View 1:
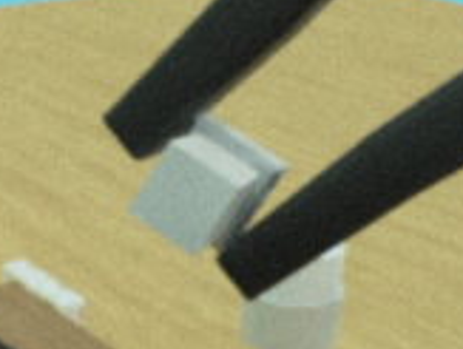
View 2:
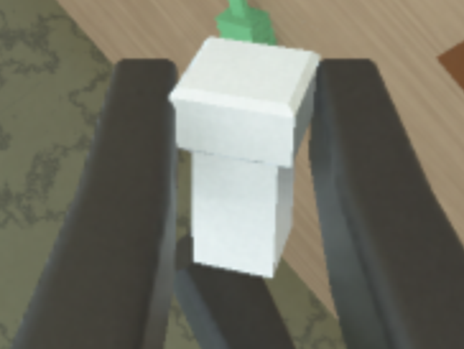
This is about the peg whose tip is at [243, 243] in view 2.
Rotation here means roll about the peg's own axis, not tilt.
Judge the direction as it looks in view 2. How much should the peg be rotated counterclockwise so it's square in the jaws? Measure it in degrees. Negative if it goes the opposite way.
17.2

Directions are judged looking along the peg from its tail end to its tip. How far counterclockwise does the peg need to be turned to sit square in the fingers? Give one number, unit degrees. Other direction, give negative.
17.2

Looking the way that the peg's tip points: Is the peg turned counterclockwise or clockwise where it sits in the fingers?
Clockwise
